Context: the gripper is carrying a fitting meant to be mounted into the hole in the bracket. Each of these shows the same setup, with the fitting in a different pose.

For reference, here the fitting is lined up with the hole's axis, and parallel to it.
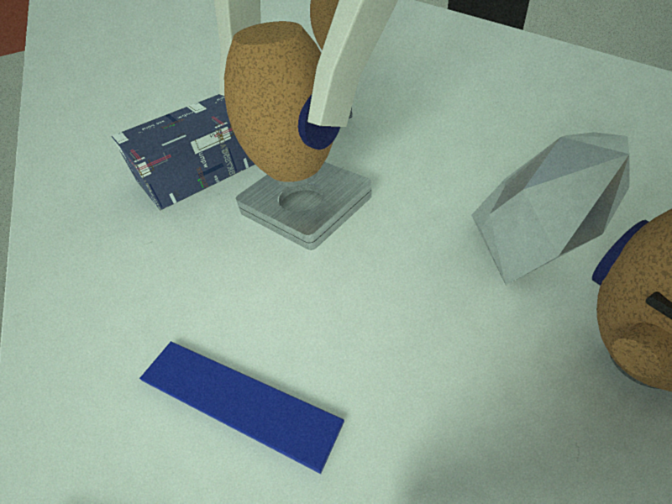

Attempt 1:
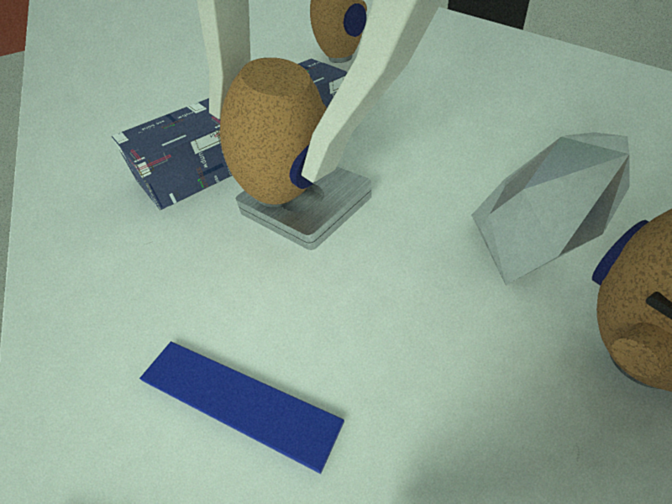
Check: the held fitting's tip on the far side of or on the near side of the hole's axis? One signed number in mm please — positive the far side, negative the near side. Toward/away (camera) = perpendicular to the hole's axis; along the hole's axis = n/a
6

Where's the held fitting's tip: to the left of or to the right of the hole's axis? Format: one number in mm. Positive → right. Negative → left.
-16

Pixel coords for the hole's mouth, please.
(300, 196)

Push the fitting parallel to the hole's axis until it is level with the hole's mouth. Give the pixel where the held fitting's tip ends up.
(274, 196)

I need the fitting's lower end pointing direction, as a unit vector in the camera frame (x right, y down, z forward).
[-0.15, 0.58, 0.80]

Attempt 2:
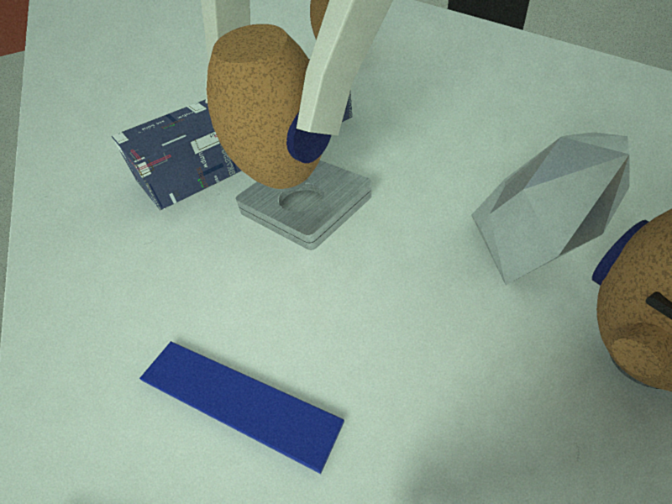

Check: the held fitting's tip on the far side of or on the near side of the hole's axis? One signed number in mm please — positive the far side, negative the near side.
-4

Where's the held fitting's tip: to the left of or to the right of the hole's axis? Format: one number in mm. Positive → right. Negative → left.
-5

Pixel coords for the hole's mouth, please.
(300, 196)

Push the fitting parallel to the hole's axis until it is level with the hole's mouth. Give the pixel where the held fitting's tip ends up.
(293, 202)

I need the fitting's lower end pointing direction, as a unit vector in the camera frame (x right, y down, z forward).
[0.11, 0.57, 0.81]

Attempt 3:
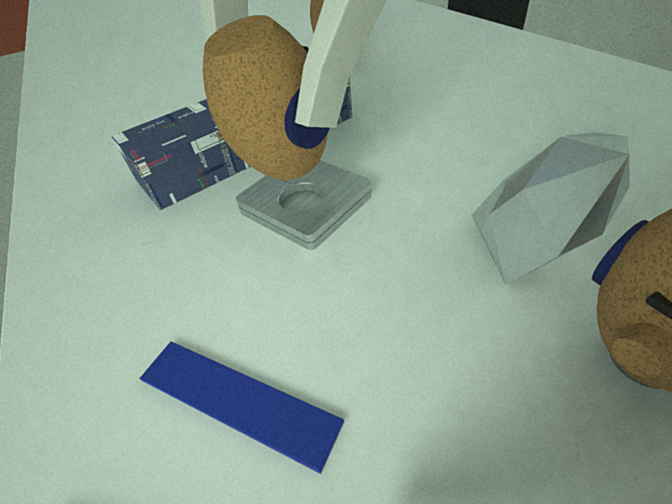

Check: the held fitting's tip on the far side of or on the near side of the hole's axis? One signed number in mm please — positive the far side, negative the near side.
-2

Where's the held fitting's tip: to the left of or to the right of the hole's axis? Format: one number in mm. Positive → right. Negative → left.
2

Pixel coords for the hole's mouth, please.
(300, 196)

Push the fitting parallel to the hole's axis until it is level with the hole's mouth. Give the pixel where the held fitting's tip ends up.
(303, 197)

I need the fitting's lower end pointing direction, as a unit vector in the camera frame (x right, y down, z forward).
[0.25, 0.57, 0.78]

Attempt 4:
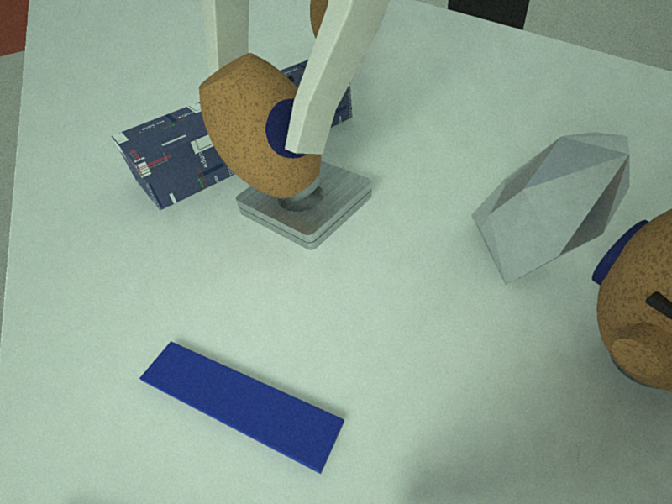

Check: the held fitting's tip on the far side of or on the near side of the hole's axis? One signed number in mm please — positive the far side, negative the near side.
1

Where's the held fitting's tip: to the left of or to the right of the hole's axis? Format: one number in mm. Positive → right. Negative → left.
2

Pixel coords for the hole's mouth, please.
(300, 196)

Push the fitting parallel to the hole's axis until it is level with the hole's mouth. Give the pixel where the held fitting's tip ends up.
(303, 194)

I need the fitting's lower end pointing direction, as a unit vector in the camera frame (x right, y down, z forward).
[0.45, 0.67, 0.59]

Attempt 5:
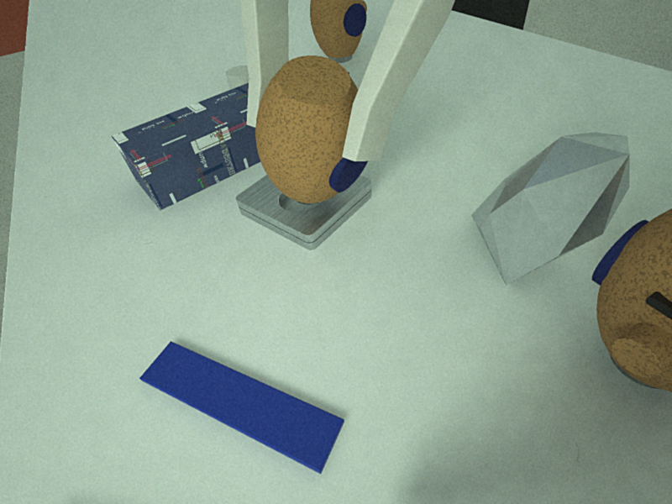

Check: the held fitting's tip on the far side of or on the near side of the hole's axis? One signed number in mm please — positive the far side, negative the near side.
-2

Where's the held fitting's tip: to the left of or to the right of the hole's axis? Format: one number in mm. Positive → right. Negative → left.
6

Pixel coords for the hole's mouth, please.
(300, 196)

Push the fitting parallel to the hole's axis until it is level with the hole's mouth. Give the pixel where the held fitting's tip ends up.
(310, 196)

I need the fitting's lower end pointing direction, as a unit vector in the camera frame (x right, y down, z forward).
[-0.10, 0.47, 0.88]

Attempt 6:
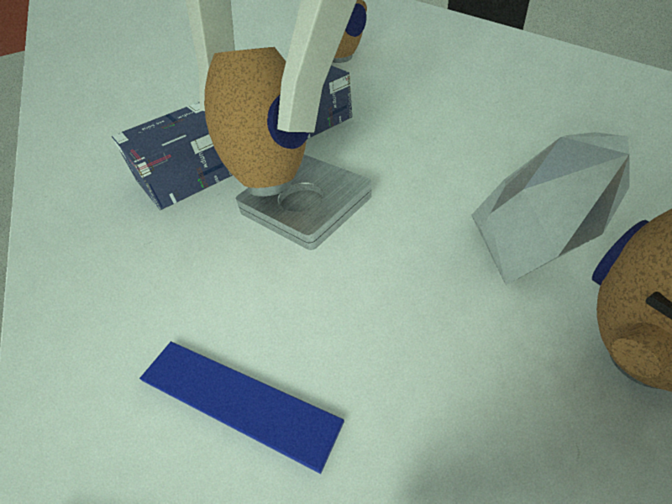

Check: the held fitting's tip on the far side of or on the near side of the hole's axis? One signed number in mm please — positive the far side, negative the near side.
7

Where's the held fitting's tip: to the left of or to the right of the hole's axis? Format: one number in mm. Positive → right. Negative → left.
-18

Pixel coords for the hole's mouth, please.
(300, 196)

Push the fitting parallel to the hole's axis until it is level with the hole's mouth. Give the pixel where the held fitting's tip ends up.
(272, 196)

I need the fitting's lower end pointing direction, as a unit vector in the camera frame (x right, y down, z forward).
[0.10, 0.88, 0.47]
